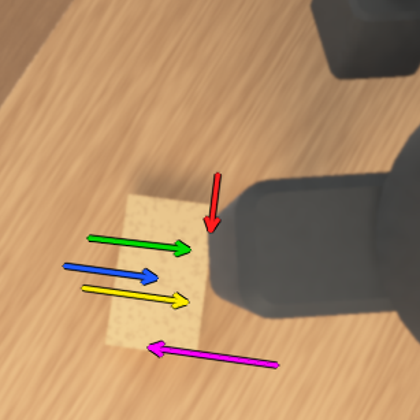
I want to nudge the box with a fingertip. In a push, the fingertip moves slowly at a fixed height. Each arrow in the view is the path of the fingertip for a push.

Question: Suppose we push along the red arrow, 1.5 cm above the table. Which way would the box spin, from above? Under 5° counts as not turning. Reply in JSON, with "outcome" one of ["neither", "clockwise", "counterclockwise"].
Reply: {"outcome": "clockwise"}
